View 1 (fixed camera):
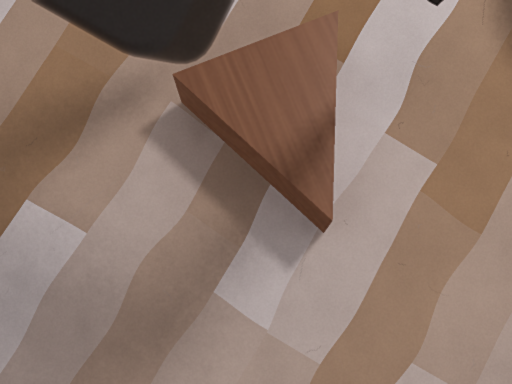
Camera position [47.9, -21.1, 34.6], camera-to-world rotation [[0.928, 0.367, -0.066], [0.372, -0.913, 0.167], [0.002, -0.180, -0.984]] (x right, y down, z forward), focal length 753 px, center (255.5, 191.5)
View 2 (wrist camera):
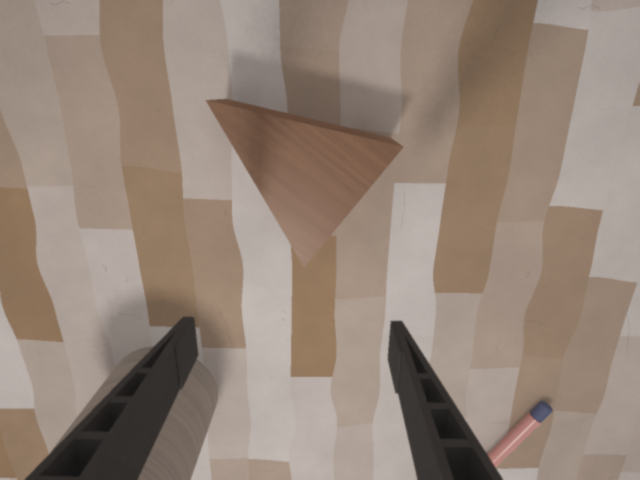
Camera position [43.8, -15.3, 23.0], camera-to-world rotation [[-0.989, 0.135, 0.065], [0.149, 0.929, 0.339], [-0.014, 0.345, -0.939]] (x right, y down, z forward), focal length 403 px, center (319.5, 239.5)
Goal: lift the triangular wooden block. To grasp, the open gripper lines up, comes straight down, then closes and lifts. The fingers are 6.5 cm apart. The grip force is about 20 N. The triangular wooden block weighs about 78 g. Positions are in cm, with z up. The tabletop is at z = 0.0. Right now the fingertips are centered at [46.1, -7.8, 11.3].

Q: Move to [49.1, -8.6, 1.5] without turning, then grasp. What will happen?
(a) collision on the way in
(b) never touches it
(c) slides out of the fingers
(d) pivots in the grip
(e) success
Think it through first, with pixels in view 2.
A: Open fingertips: [193, 231] and [308, 233]
Their height above the table: 1.5 cm
Way in: a finger hits the triangular wooden block at [308, 235].
Answer: a
